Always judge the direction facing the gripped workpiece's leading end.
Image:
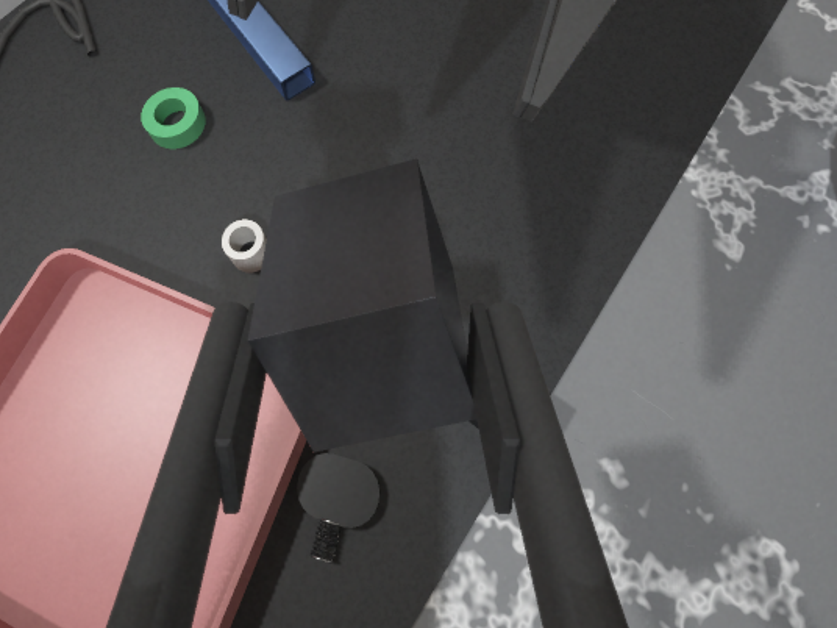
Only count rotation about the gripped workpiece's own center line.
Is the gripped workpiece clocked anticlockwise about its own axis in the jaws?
no
